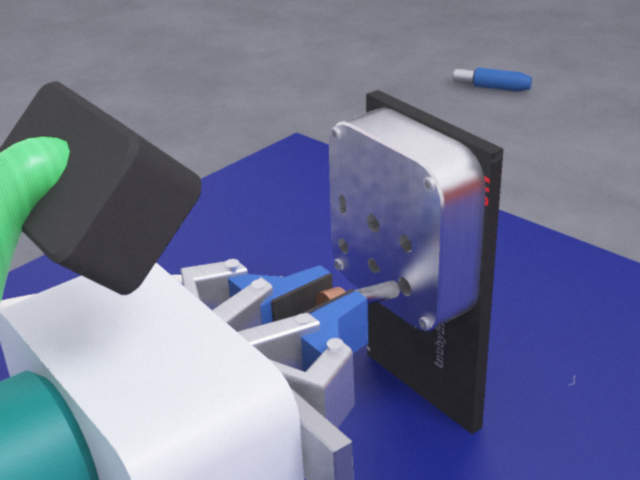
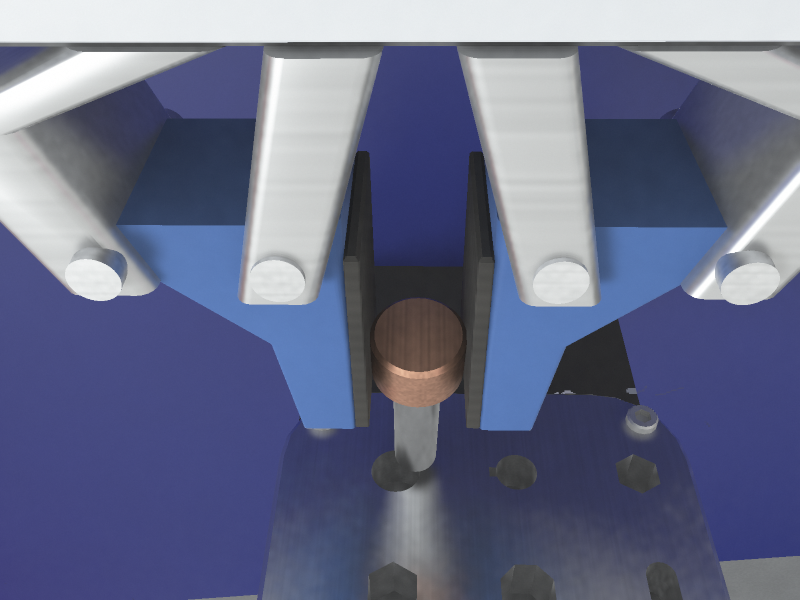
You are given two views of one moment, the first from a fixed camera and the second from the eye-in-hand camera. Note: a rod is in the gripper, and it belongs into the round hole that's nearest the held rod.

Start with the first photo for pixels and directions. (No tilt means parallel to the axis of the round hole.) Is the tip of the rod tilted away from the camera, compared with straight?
Yes
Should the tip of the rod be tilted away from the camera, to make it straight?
No
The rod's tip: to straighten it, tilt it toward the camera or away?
Toward, by 7°.
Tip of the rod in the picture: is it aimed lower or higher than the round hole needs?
lower
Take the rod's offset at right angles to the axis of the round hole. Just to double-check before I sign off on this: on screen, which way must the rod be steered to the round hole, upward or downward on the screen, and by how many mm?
Downward, 0.8 mm
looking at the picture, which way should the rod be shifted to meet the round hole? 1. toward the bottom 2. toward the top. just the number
1
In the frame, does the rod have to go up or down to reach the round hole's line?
It has to go down in the frame.
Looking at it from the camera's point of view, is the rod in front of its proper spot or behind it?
behind
